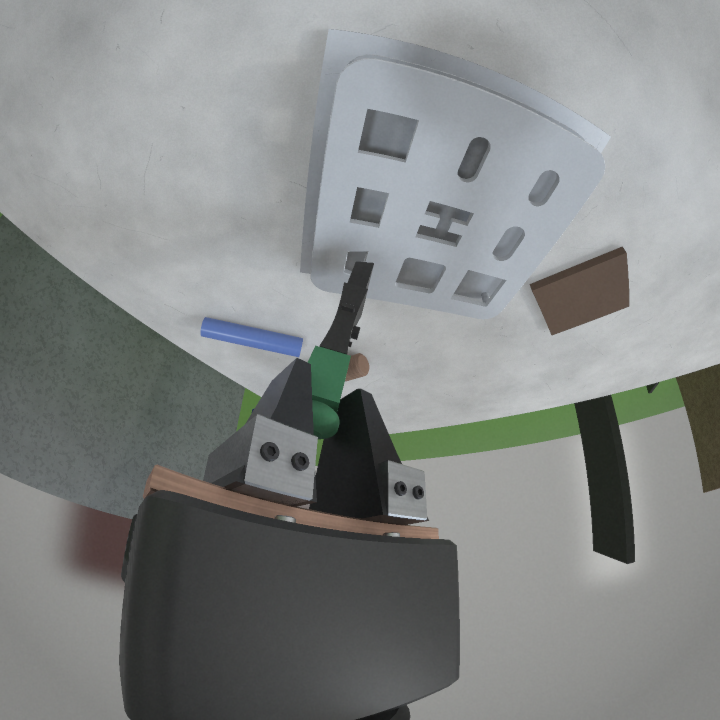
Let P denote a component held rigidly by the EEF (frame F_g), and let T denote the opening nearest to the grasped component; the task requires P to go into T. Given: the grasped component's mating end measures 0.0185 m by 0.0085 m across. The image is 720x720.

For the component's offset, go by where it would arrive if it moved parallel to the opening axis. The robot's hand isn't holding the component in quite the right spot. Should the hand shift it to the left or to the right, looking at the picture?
It should shift it to the left.

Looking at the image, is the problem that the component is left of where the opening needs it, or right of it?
It's right of it.

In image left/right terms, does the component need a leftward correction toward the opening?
Yes

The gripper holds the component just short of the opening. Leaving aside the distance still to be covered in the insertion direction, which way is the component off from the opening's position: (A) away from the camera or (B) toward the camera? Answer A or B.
B

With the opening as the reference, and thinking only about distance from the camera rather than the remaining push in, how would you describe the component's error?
Closer to the camera than the target

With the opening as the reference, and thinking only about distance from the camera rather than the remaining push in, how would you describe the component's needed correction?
Further from the camera

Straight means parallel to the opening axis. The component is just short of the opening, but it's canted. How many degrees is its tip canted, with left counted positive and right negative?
-11°

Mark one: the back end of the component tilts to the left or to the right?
left
